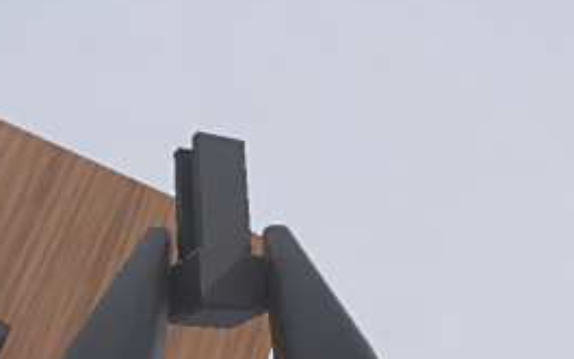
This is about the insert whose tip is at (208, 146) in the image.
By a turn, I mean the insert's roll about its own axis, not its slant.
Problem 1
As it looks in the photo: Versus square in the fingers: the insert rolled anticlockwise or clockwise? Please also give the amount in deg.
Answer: Clockwise, 29 degrees
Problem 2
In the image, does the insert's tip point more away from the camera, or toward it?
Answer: Away
